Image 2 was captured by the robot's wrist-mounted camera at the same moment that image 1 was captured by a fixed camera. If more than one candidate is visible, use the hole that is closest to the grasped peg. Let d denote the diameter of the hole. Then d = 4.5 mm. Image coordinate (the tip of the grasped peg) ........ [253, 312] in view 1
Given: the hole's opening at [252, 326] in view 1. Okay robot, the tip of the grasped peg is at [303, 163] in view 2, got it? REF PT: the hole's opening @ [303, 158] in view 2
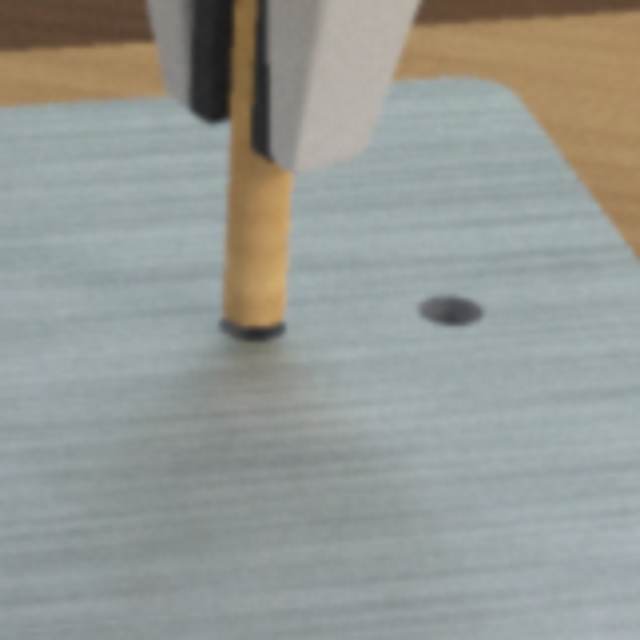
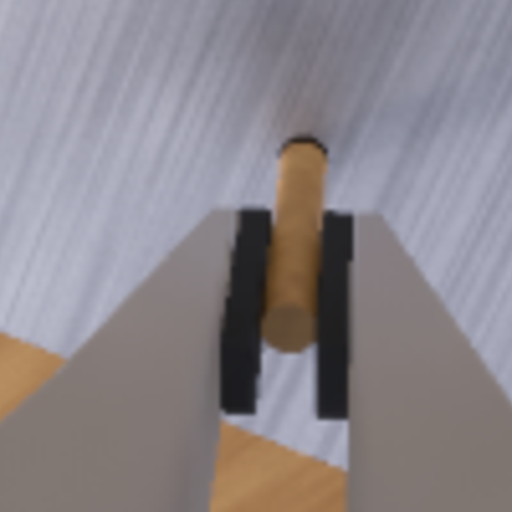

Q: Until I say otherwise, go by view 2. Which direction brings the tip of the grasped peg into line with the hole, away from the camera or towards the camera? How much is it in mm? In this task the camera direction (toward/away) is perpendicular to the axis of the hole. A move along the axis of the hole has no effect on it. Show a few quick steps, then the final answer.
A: View 2: leading end at [303, 163], hole at [303, 158]
View 1: leading end at [253, 312], hole at [252, 326]
Let g be the gap along the axis, d the offset away from view 2's camera, and s the offset to the right in view 2
s ≈ 0.0 mm
In view 2 it looks 0.5 mm out along the axis: 0.45 g + 0.89 d = 0.5
In view 1 it looks 0.9 mm out along the axis: 0.9 g + 0.24 d + 0.37 s = 0.9
Solving: g = 1.0 mm, d = 0.1 mm
Final answer: Towards, 0.1 mm
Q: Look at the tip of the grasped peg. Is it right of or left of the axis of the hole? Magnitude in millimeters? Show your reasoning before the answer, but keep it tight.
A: Leading end at [303, 163], hole at [303, 158]
Gap along the axis ≈ 1.0 mm
Pushed straight in, it lands at [303, 158]
Its miss has a component of 0.0 px right
Scale that way ≈ 11.25 px/mm
Offset = 0.0 / 11.25 = 0.0 mm
Final answer: 0.0 mm
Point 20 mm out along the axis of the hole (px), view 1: [266, 44]
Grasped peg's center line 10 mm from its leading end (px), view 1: [260, 173]
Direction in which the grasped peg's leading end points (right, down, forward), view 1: [-0.05, 0.83, 0.55]
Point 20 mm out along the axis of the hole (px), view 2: [293, 276]
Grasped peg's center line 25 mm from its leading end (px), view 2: [289, 319]
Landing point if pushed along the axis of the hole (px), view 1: [252, 326]
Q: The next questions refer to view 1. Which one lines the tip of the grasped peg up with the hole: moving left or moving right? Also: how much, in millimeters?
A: 0.0 mm
